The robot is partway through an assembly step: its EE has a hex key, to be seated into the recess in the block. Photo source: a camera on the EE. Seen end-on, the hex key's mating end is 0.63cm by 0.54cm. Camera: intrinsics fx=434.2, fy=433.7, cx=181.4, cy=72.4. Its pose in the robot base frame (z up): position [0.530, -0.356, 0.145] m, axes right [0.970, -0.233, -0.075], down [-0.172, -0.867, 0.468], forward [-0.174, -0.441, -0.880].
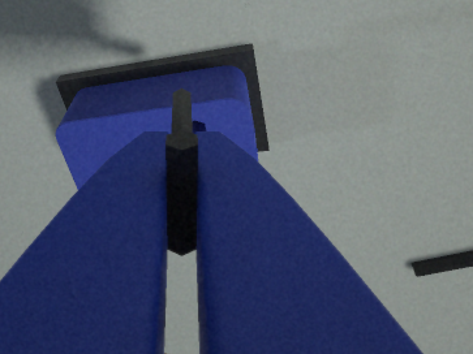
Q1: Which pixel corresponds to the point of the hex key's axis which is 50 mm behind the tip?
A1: (181, 206)
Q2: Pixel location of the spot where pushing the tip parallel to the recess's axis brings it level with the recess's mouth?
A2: (182, 93)
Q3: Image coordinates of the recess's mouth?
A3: (196, 128)
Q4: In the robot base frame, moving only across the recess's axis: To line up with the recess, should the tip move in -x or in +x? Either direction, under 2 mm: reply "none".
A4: none
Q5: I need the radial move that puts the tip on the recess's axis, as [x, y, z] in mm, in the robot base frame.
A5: [1.4, -14.0, 0.0]
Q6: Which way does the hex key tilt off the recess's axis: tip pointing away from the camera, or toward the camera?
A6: Away
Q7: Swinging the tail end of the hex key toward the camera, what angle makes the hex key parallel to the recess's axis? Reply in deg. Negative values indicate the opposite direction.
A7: -5
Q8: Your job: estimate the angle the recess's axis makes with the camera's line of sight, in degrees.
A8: 35°
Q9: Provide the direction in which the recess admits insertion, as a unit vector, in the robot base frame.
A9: [0.00, 0.00, -1.00]
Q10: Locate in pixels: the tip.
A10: (181, 96)
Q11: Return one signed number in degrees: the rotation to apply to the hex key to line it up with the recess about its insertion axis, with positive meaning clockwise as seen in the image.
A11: -12
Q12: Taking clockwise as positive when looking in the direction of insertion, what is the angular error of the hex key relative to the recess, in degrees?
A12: 12°
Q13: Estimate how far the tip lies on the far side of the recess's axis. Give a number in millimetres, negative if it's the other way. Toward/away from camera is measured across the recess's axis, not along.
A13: -13
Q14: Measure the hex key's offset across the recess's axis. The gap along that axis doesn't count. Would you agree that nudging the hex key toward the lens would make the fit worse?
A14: Yes
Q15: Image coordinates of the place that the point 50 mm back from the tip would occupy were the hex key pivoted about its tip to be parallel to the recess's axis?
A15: (163, 221)
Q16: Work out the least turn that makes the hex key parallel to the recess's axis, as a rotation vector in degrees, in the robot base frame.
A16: [4, -5, 0]
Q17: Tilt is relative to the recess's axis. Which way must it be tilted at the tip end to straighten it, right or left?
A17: right
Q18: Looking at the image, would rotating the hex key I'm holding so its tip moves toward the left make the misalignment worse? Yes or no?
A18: Yes
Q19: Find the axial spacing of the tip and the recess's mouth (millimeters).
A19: 2 mm
